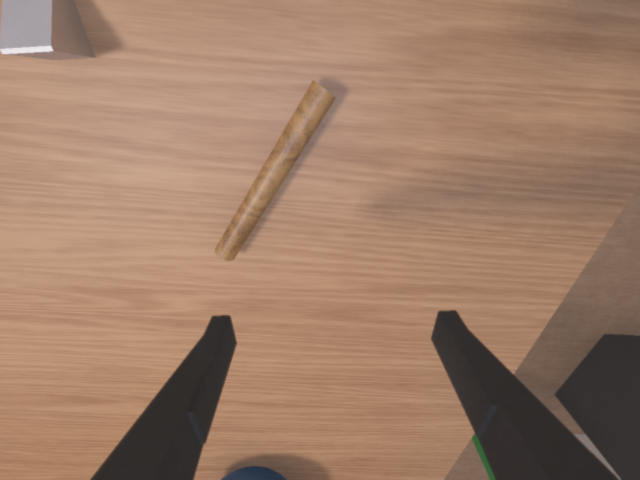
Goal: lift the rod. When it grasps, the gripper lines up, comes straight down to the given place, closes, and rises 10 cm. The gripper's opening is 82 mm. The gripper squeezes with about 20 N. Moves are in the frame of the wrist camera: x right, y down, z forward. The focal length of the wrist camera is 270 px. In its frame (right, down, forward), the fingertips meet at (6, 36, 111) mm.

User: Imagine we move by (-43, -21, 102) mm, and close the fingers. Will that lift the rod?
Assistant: No.
